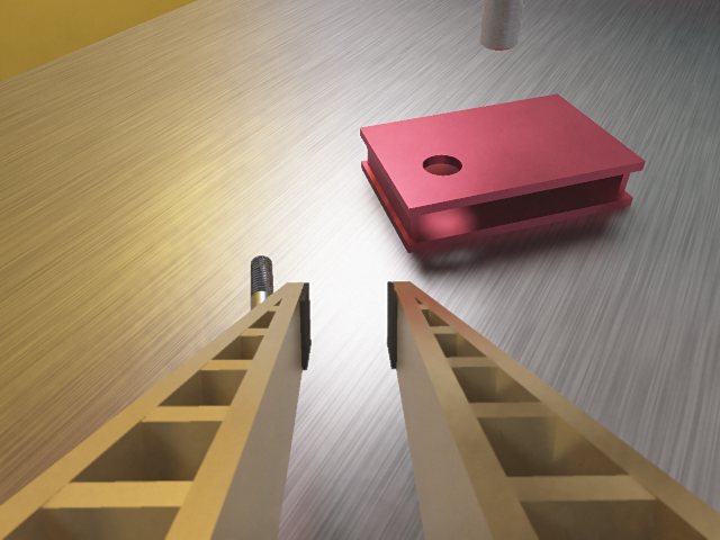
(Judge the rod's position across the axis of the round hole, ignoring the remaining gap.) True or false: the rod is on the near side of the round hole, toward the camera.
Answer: False

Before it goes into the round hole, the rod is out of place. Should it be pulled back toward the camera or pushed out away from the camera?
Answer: Pulled back

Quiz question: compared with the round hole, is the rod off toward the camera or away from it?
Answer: Away from it

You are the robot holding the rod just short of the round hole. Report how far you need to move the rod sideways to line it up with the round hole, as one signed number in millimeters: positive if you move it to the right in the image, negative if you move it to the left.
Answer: -16.8 mm

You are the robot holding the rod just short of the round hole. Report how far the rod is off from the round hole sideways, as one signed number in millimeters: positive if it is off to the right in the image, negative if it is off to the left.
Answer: +16.8 mm

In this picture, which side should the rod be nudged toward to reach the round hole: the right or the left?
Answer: It should be nudged toward the left.
